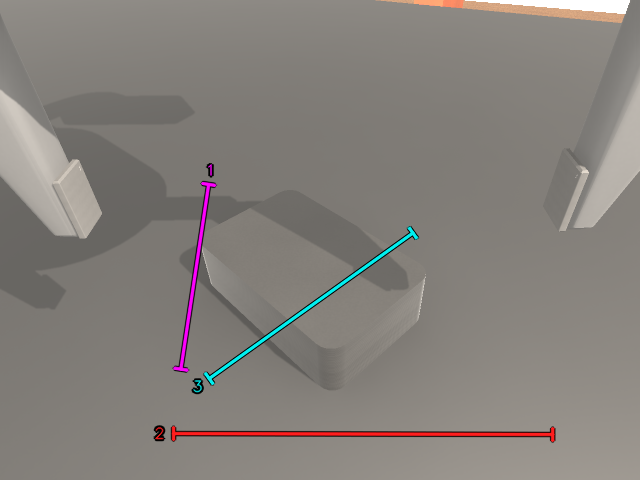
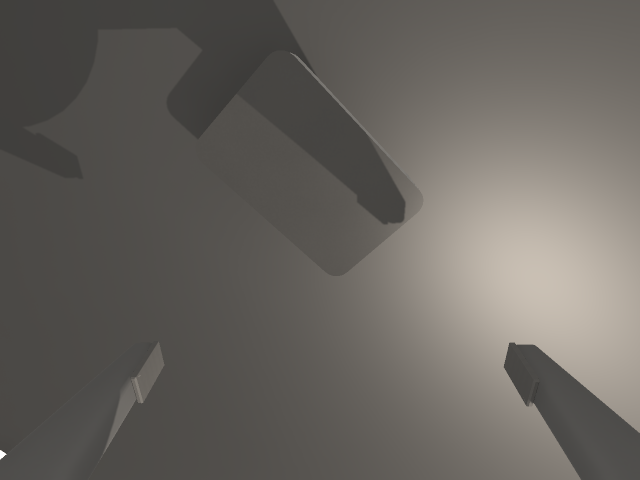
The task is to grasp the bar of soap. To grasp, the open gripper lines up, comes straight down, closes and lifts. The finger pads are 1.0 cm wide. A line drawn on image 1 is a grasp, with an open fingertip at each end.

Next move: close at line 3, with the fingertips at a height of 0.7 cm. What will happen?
It's held firmly, and lifts cleanly.
